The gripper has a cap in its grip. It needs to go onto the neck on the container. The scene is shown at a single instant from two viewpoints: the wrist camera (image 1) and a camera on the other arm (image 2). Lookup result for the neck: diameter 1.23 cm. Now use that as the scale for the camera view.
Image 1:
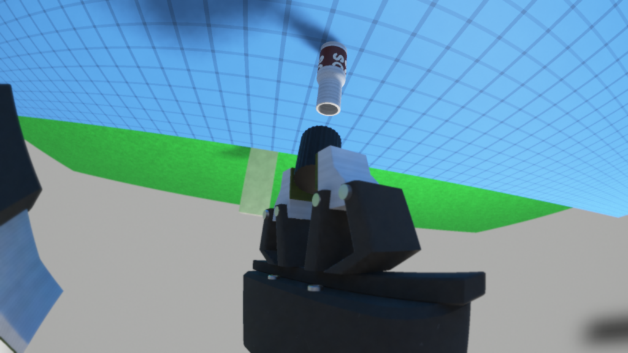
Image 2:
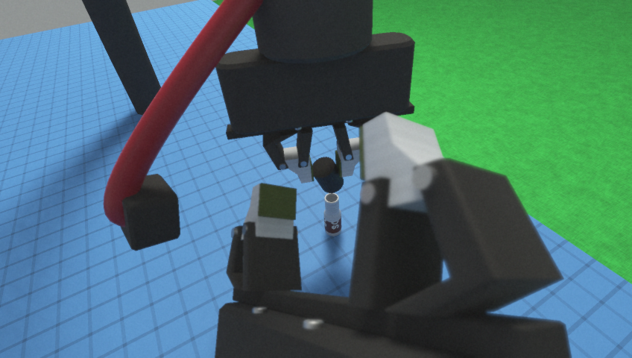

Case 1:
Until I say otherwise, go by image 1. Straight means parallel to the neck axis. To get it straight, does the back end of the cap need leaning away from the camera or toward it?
Away from the camera

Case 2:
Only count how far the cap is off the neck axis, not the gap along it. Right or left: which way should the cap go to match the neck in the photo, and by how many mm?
Right, 1.7 mm

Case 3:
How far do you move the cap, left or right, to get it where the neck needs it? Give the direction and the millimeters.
1.7 mm right
